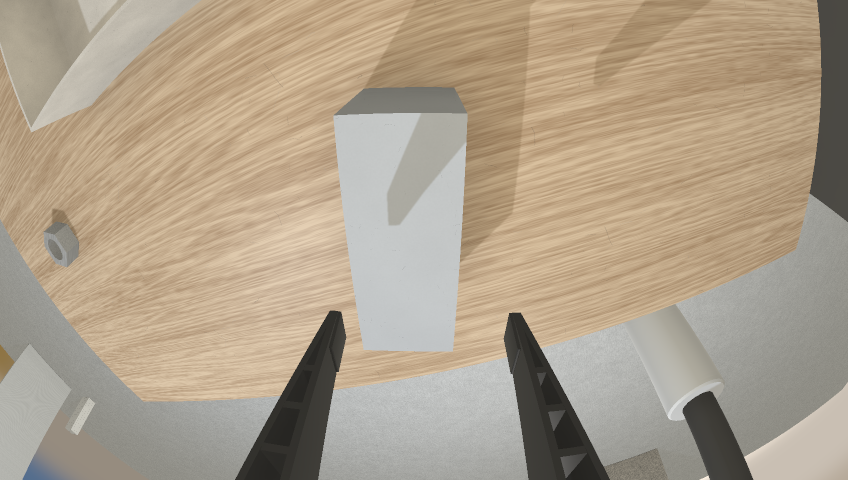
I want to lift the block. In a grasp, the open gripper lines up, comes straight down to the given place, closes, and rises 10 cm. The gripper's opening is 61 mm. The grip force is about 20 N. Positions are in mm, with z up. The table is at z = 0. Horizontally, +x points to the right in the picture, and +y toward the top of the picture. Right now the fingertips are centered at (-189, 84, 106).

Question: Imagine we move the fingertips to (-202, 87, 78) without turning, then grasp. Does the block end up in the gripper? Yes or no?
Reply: No
